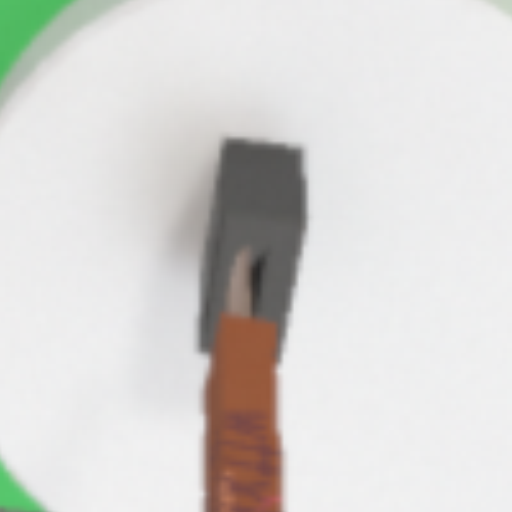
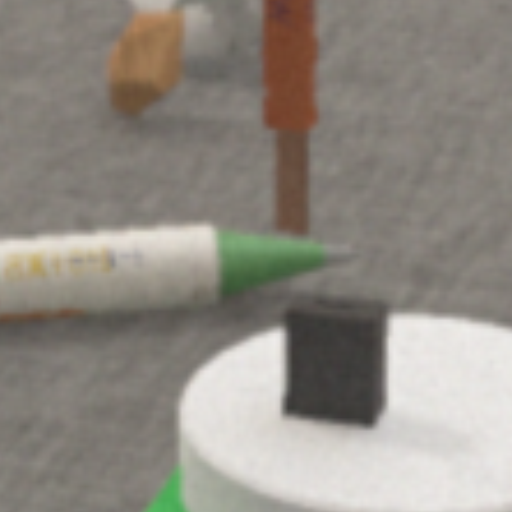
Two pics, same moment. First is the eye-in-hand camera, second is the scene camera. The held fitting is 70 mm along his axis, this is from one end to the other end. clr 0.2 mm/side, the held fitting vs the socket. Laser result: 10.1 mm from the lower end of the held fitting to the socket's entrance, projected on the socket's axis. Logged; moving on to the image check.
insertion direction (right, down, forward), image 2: [0.06, 0.90, 0.42]
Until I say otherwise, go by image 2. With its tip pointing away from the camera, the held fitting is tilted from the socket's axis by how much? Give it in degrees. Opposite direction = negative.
-1
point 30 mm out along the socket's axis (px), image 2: (340, 82)
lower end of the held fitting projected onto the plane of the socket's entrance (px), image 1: (237, 218)
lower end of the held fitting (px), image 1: (236, 273)
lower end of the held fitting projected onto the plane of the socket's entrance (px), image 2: (290, 305)
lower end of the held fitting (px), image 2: (291, 233)
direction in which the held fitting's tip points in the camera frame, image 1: [0.10, -0.47, 0.87]
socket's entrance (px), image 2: (336, 304)
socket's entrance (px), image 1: (251, 289)
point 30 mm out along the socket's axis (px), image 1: (252, 480)
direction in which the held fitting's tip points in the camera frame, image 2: [0.08, 0.91, 0.41]
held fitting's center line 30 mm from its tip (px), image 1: (241, 468)
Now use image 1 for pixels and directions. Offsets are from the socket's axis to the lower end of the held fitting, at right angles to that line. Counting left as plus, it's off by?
1.1 mm
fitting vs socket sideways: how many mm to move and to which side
1.1 mm, right
